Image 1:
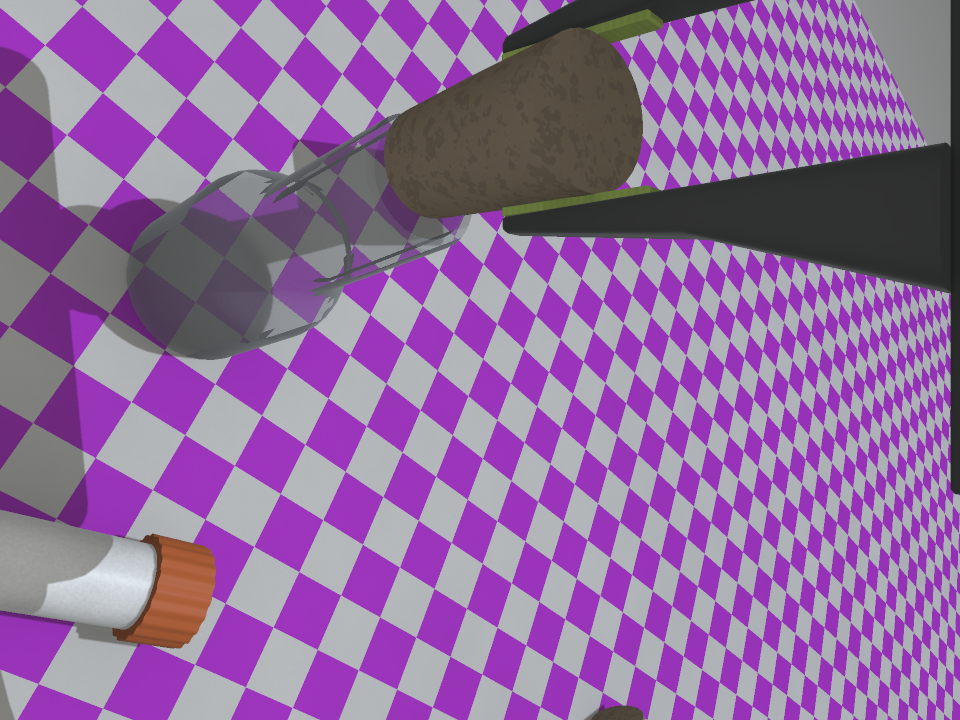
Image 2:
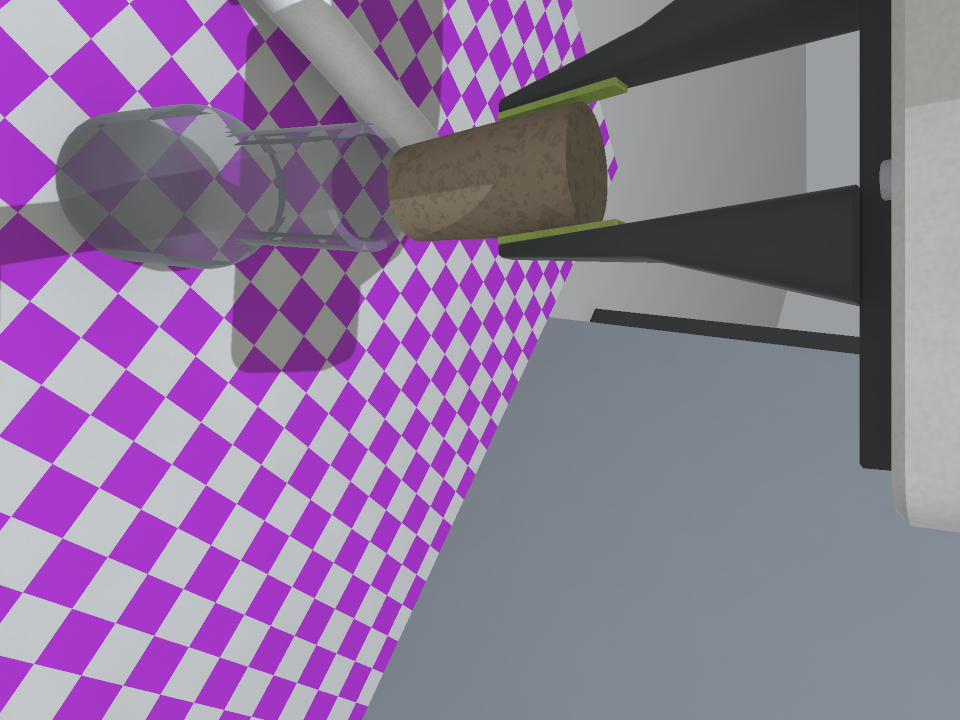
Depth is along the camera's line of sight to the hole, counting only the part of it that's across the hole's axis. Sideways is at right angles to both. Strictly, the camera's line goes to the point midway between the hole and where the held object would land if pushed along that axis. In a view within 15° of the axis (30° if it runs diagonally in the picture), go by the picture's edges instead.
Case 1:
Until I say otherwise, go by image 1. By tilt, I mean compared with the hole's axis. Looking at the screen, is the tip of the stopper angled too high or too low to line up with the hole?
Too high
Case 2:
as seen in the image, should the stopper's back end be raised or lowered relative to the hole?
it should be raised.
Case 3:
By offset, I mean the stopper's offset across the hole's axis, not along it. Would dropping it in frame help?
Yes
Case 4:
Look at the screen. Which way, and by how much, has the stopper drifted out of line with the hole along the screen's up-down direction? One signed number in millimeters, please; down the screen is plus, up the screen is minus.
-2.7 mm
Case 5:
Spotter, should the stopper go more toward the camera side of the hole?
No
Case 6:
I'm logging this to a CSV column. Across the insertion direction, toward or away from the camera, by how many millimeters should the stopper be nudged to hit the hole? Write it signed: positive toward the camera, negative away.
-4.9
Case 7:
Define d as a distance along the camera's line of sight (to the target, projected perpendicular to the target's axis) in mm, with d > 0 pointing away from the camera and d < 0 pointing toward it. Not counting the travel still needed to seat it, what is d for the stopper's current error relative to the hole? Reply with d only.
-4.9
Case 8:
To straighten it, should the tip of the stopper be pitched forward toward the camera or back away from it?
The tip should be pitched forward toward the camera.
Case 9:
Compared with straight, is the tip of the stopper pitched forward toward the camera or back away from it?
The tip is pitched back away from the camera.
